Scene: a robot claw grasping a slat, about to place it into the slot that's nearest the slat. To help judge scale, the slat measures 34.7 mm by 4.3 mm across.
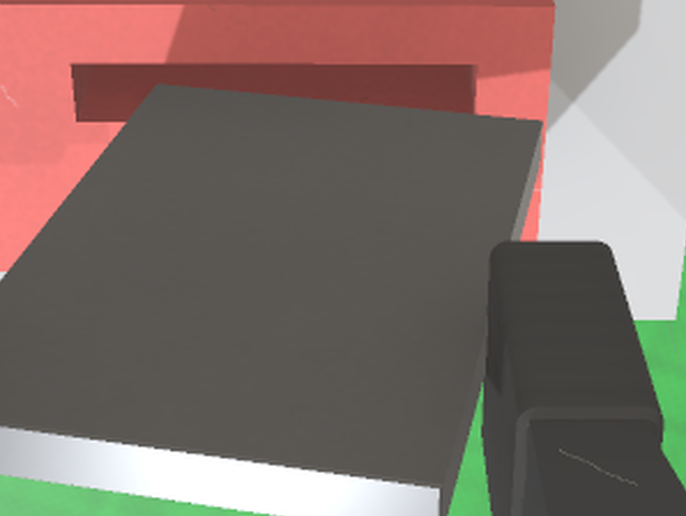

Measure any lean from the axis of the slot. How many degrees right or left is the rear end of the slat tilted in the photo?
12.6° left.

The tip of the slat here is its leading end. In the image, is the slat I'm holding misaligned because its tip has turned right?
Yes

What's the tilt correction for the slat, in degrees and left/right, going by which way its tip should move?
12.6° left

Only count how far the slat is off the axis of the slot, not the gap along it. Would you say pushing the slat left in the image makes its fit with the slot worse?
No

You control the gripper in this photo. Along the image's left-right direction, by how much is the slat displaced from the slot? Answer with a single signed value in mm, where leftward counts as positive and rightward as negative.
-7 mm

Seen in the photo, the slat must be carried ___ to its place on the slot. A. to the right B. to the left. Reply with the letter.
B
